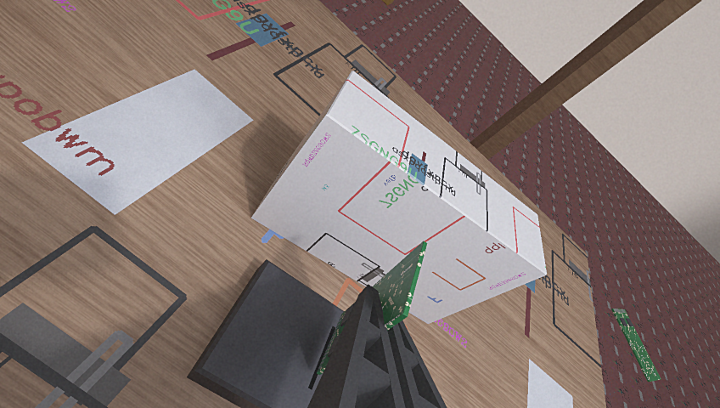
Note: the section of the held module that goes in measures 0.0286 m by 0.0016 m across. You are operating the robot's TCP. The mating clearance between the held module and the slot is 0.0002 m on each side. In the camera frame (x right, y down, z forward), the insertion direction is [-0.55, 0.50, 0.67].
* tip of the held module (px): [331, 342]
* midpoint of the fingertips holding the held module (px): [376, 298]
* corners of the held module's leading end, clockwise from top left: [341, 313], [344, 315], [319, 375], [316, 373]
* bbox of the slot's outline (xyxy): [307, 325, 336, 390]
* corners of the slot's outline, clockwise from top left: [332, 325], [336, 327], [311, 390], [307, 387]
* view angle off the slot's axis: 31°
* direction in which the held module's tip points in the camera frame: [-0.43, 0.57, 0.70]
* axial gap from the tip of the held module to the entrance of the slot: 5.9 mm
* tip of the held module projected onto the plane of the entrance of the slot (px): [324, 345]
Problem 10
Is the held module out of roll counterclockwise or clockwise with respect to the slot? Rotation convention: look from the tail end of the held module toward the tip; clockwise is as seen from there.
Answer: clockwise
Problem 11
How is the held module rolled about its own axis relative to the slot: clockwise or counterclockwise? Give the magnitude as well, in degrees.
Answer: clockwise, 2°
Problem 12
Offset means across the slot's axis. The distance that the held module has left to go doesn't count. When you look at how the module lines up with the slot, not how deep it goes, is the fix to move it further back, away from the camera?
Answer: No
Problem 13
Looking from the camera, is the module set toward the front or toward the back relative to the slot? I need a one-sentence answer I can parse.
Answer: It is set toward the back.
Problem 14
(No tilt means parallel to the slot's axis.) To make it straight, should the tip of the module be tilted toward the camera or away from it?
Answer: The tip should be tilted 6° toward the camera.
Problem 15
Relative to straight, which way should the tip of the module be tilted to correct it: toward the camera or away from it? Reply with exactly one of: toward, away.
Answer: toward
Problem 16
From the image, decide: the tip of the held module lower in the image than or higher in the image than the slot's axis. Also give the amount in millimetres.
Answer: higher, 3.4 mm
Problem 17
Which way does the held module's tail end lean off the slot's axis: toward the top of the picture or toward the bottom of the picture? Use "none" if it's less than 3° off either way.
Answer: up
